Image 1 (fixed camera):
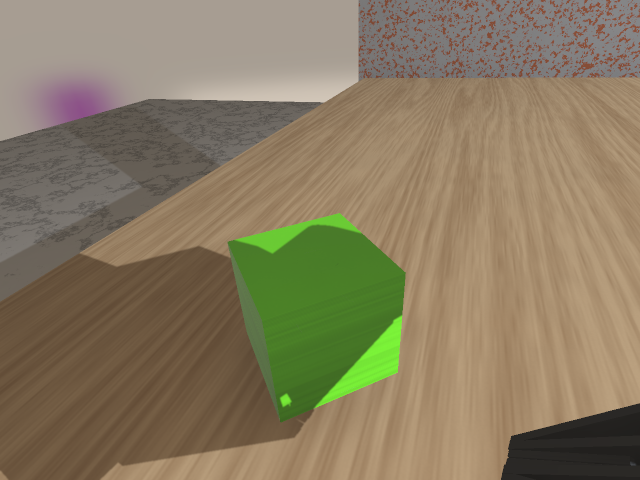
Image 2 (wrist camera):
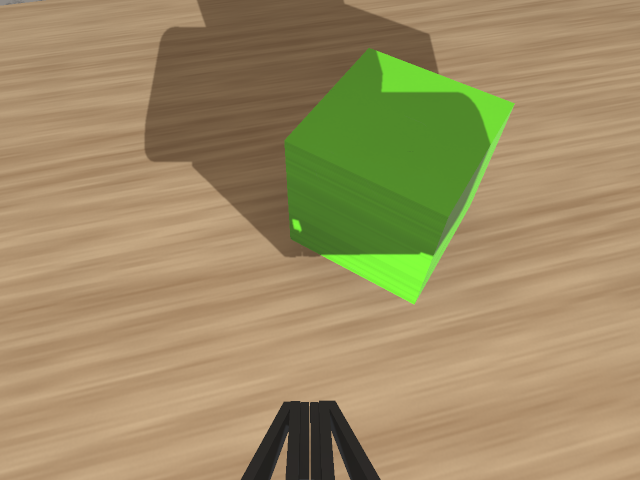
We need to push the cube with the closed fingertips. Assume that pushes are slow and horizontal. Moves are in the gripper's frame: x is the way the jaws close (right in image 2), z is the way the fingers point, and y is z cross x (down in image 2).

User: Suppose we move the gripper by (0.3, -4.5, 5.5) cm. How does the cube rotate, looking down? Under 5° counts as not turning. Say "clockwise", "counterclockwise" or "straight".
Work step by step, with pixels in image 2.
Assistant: The push goes from (309, 408) to (317, 173).
In image 2, it goes mostly up.
The center of mass is at (391, 177). Projected to the push's height, it's at (395, 162).
The push's line passes left of the center of mass.
Pushing up, left of the center of mass, turns it clockwise.
Answer: clockwise

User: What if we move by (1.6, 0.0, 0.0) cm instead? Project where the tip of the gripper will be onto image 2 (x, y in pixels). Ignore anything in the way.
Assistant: (378, 407)
